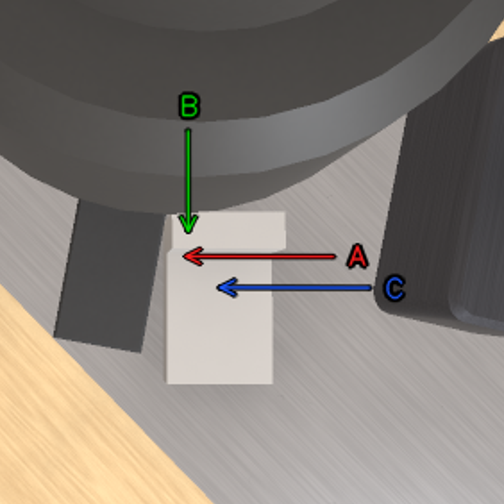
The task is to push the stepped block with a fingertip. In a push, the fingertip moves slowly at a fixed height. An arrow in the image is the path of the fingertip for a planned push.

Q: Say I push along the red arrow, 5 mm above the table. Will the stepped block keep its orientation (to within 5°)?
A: No
